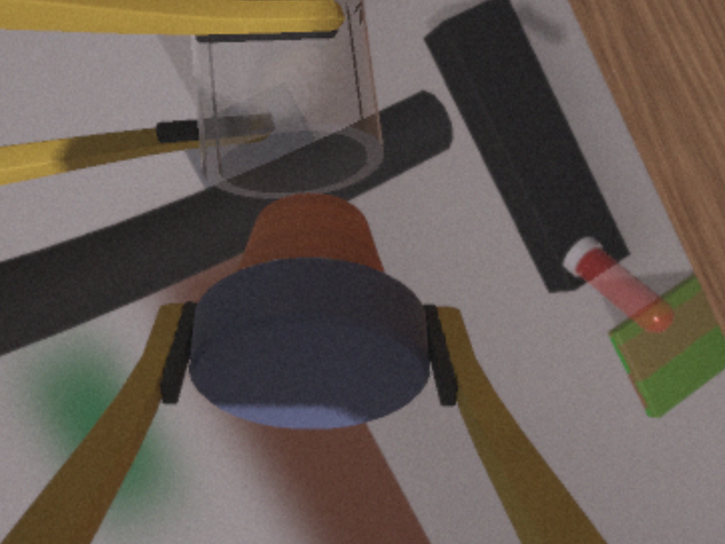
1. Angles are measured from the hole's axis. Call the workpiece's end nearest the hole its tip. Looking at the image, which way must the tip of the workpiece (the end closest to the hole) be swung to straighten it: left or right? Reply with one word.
left
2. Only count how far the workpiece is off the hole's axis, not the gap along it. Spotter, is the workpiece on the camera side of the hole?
Yes
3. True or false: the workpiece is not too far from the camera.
True
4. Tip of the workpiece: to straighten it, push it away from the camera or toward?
Toward
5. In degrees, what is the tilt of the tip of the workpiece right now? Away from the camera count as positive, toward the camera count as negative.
+20.0°
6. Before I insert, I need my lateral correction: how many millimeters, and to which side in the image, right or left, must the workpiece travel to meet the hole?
2.1 mm, left
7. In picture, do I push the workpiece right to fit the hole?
No
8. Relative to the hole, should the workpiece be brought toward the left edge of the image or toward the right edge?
It should be brought toward the left edge.
